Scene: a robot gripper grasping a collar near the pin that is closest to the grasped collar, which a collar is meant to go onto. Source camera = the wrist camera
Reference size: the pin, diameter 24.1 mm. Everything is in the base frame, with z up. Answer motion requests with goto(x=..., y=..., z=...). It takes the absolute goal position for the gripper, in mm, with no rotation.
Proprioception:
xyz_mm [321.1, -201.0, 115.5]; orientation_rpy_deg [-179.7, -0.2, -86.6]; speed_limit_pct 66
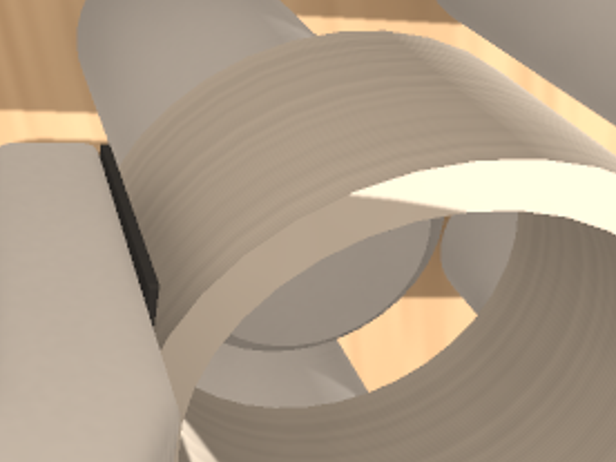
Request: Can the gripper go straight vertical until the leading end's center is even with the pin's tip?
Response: goto(x=321.1, y=-201.0, z=115.2)
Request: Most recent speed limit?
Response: 66%
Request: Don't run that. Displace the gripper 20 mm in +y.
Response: goto(x=321.1, y=-181.0, z=115.5)
